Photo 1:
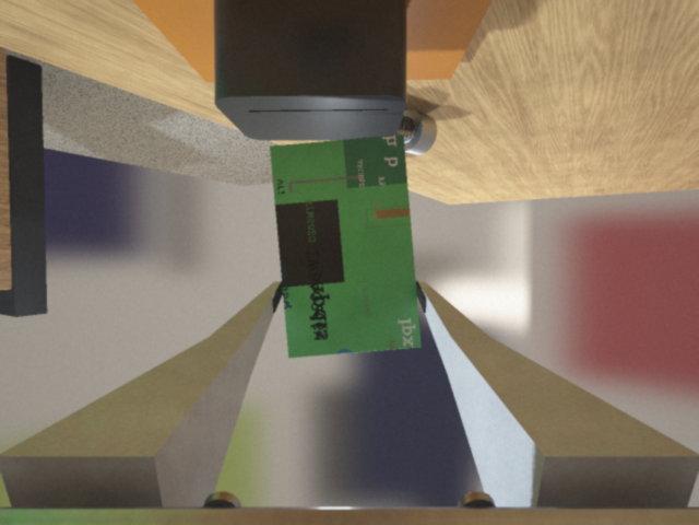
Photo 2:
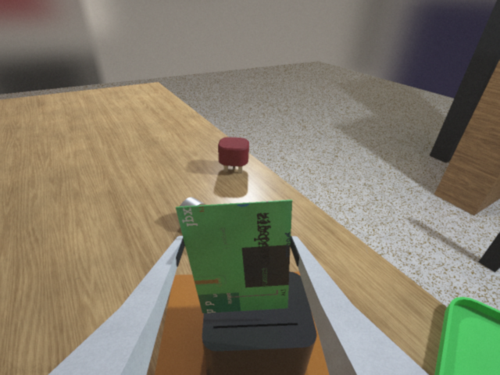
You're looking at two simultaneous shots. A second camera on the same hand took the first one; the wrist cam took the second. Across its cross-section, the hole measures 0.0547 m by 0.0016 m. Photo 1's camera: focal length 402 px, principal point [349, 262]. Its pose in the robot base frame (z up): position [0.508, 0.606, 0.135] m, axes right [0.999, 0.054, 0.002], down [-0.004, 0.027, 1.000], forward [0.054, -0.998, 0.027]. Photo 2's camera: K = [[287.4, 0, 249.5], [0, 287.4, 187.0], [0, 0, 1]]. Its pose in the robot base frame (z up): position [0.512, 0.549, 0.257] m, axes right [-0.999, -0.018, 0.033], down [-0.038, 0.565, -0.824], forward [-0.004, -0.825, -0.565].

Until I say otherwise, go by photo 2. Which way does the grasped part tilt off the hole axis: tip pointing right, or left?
right
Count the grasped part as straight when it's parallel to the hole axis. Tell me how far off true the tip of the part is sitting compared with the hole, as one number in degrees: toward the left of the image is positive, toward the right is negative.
-5°
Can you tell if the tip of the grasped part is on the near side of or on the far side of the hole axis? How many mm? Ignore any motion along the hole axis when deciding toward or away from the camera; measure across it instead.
far side, 3.5 mm
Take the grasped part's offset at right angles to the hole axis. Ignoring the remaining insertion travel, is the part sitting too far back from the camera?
Yes.
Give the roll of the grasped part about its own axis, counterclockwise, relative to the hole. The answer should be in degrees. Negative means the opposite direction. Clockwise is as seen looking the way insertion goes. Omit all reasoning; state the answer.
-1
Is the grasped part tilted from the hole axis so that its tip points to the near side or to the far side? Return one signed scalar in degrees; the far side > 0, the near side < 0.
1
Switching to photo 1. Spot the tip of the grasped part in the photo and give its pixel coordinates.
[336, 140]
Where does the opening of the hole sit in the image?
[318, 110]
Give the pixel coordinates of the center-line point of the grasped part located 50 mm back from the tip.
[347, 264]
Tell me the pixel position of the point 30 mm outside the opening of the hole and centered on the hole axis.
[318, 187]
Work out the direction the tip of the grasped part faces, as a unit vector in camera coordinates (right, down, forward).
[-0.09, -1.00, -0.02]
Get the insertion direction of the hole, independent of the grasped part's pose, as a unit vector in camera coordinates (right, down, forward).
[0.00, -1.00, -0.03]
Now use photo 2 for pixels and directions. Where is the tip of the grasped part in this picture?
[245, 310]
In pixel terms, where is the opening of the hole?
[255, 325]
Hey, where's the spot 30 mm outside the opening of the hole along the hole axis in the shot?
[258, 297]
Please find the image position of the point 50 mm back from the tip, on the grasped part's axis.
[239, 256]
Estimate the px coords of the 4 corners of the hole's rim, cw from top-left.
[214, 326], [296, 322], [296, 325], [214, 328]
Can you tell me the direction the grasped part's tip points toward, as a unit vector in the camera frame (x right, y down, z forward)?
[0.05, 0.82, 0.57]
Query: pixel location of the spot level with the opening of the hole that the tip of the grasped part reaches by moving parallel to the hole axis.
[244, 319]
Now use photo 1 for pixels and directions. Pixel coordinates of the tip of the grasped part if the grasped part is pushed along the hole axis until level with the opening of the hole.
[336, 114]
